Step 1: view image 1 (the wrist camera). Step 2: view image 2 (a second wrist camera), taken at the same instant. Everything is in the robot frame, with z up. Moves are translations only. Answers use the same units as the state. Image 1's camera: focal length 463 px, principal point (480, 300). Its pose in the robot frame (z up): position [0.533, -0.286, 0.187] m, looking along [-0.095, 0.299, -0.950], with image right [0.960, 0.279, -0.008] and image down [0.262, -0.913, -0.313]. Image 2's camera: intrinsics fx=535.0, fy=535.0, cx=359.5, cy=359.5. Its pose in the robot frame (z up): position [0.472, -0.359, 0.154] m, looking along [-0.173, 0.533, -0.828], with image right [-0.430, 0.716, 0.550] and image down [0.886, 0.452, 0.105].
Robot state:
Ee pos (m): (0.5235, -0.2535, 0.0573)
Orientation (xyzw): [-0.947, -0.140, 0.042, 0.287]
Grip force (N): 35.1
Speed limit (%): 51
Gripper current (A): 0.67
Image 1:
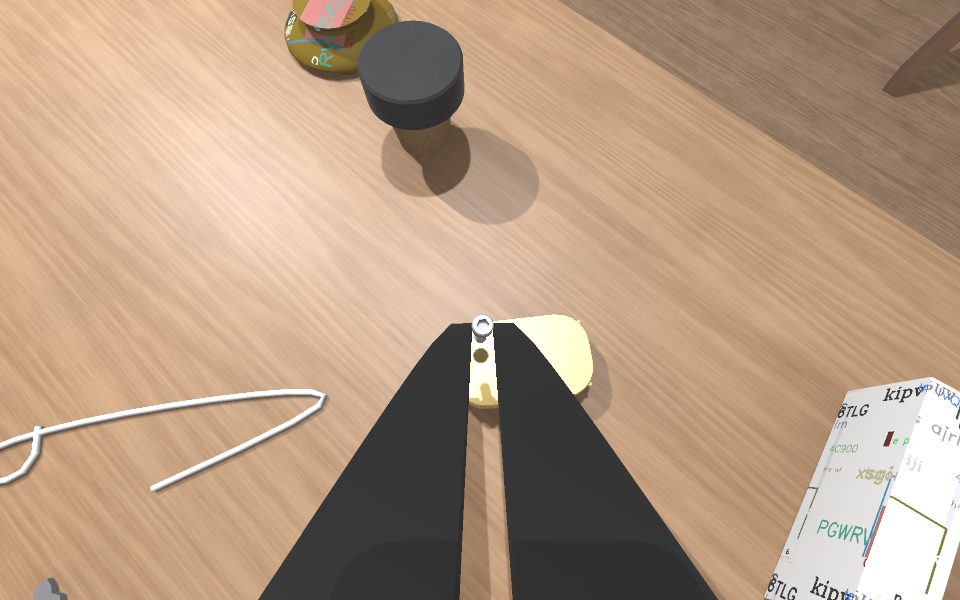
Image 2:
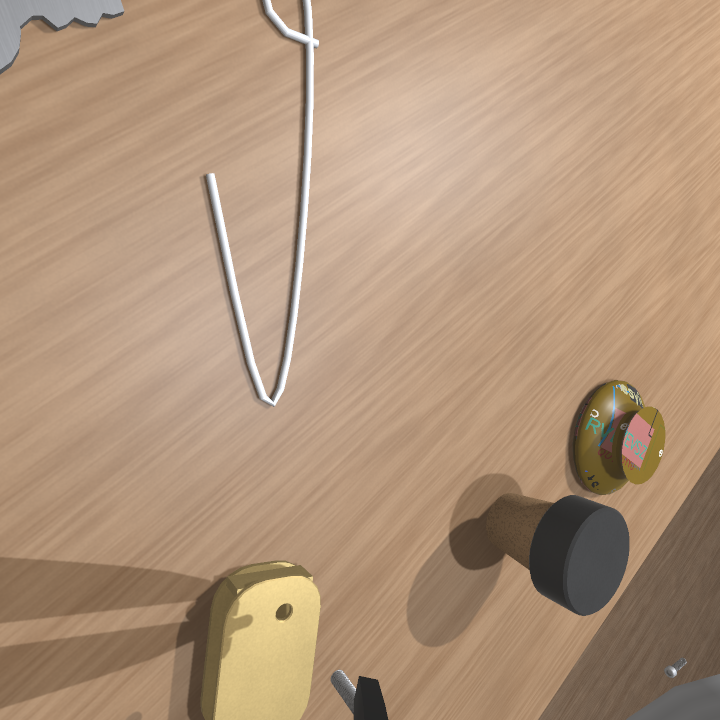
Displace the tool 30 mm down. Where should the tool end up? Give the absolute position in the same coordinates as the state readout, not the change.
(0.5235, -0.2535, 0.0273)

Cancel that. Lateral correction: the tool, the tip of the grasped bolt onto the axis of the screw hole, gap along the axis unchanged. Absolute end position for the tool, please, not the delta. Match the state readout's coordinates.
(0.5233, -0.2527, 0.0573)
